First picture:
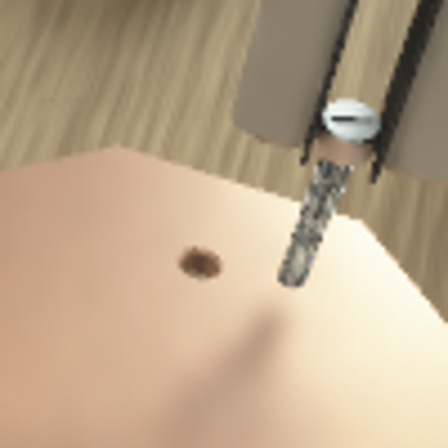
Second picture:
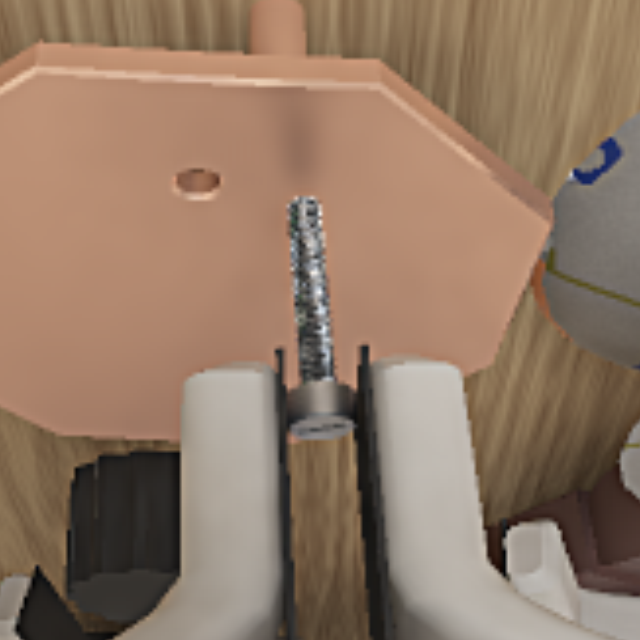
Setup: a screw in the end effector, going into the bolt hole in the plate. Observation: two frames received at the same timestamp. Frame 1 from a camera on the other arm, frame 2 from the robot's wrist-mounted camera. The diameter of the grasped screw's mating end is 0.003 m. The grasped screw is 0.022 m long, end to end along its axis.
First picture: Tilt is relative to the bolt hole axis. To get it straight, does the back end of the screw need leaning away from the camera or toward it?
Away from the camera

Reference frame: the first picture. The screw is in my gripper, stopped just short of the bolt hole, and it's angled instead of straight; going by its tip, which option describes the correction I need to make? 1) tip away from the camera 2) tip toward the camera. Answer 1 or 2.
2

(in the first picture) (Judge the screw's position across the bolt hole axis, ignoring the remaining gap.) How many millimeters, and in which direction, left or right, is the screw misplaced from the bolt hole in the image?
9 mm, right

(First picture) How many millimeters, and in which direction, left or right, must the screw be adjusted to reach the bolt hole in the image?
9 mm, left
